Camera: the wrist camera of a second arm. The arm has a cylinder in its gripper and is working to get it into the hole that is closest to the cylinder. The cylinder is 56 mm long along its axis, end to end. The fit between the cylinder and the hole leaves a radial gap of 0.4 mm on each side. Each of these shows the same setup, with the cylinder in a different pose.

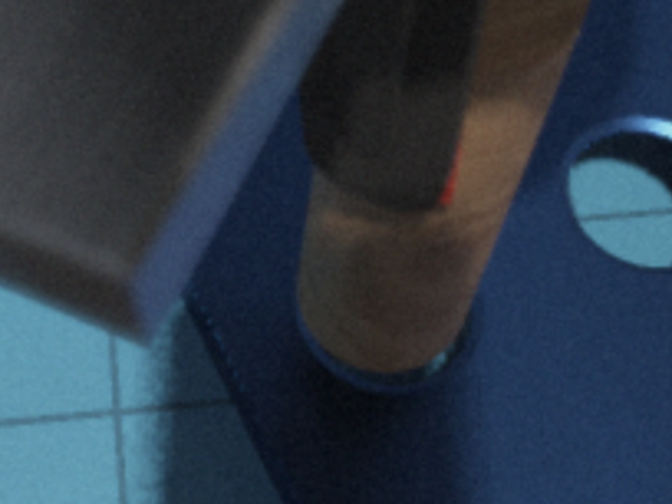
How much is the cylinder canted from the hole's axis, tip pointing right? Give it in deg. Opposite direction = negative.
-0.2
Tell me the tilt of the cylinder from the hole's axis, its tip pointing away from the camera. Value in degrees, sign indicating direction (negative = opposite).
0.0
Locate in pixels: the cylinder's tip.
(381, 292)
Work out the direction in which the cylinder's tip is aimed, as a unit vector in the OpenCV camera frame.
[-0.03, 0.52, 0.85]

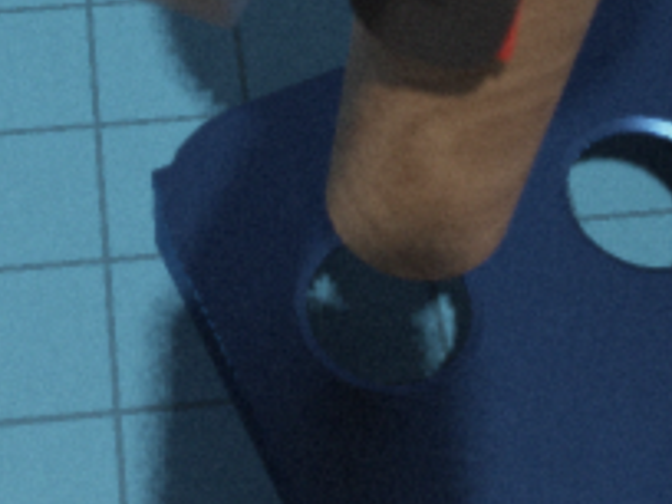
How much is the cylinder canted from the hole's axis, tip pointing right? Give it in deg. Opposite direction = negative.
0.0
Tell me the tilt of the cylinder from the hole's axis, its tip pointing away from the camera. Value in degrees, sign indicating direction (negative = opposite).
0.0
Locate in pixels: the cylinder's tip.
(418, 197)
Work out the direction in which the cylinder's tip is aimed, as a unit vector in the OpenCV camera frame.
[-0.03, 0.52, 0.85]

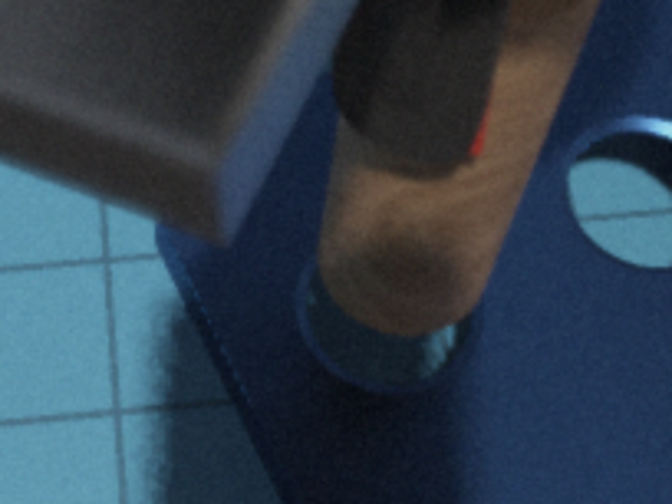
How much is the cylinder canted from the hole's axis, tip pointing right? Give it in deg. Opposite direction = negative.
0.0
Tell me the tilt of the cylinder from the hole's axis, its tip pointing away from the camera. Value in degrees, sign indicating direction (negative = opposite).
0.0
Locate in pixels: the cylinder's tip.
(403, 257)
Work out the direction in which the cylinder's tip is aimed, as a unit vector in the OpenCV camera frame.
[-0.03, 0.52, 0.85]

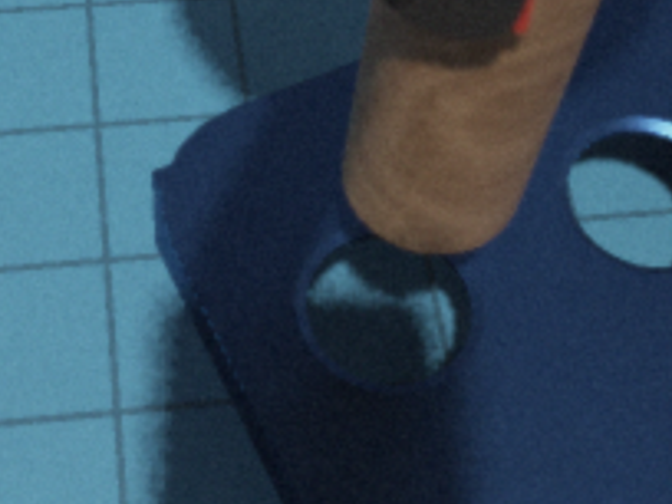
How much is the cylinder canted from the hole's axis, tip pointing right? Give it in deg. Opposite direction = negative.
0.0
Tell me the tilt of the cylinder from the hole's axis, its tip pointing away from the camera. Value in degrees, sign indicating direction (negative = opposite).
0.0
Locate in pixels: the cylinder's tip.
(431, 174)
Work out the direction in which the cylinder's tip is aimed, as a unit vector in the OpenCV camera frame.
[-0.03, 0.52, 0.85]

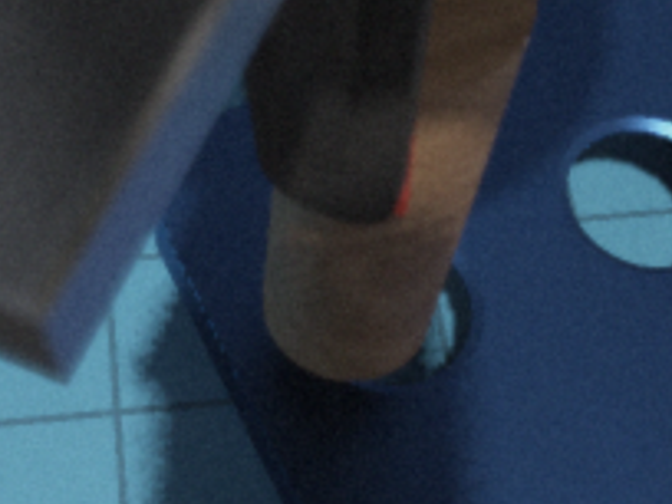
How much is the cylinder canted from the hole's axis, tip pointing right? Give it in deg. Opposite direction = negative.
0.0
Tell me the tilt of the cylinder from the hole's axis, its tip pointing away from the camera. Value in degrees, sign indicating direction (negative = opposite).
0.0
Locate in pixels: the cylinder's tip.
(347, 301)
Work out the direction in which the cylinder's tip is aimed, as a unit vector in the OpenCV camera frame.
[-0.03, 0.52, 0.85]

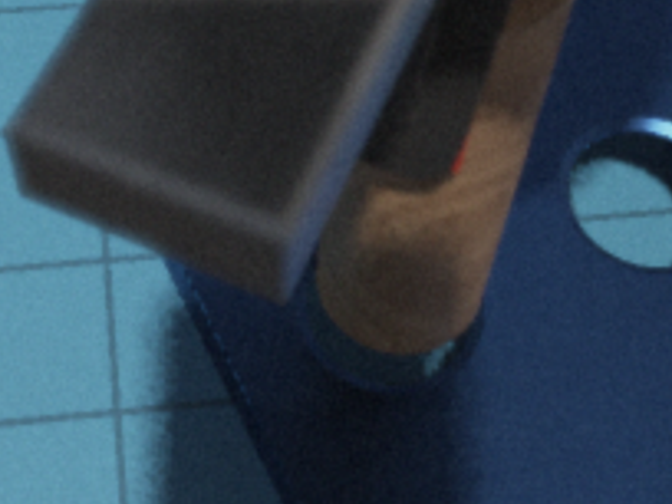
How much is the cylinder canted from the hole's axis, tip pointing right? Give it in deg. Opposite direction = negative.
2.1
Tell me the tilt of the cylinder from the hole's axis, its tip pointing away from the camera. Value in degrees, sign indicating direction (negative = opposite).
-1.8
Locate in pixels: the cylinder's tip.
(399, 278)
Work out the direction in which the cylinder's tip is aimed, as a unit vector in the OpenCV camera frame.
[0.00, 0.56, 0.83]

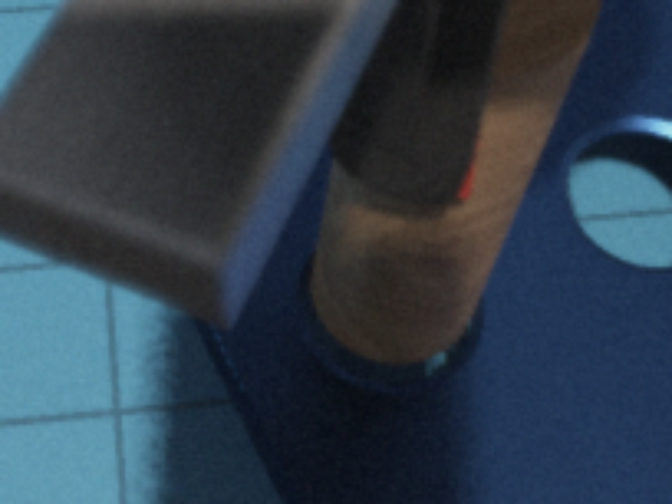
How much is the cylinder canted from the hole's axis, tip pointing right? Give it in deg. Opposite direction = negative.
-0.5
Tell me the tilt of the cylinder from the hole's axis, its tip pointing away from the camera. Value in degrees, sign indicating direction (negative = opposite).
-0.4
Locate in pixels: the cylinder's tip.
(393, 287)
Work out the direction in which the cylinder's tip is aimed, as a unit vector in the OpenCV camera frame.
[-0.04, 0.52, 0.85]

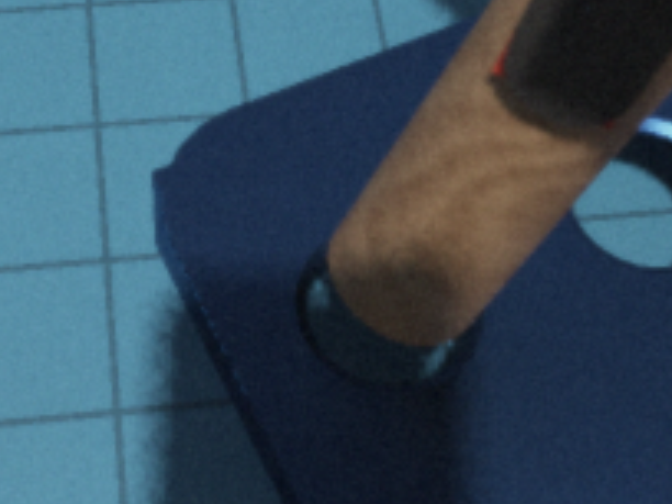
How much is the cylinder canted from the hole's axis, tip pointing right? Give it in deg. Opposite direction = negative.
-14.8
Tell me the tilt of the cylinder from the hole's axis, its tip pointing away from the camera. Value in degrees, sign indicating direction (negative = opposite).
-14.9
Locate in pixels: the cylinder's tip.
(402, 276)
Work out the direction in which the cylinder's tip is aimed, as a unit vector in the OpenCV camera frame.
[-0.34, 0.62, 0.71]
